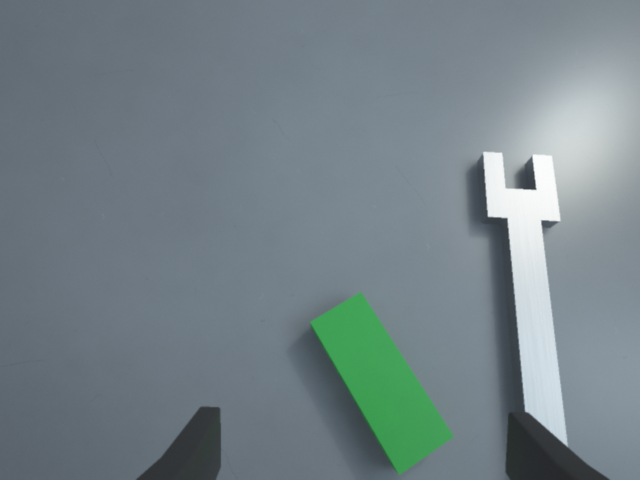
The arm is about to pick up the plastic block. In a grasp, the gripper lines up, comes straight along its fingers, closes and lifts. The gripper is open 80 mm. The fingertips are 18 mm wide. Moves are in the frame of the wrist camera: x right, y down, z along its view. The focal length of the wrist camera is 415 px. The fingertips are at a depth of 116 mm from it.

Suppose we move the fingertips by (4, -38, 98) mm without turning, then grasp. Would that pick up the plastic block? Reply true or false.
false

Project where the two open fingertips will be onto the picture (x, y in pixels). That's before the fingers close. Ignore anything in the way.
(274, 273) and (429, 275)

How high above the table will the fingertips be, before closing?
24 mm
